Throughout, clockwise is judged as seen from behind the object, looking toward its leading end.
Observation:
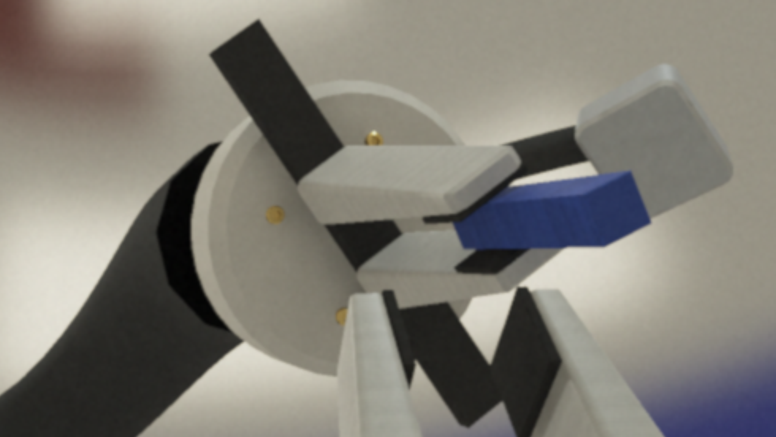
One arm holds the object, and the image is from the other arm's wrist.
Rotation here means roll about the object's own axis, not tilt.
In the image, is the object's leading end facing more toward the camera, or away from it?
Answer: toward

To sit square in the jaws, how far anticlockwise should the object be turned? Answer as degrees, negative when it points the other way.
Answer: -11

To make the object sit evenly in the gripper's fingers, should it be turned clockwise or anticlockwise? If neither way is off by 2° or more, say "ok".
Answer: clockwise
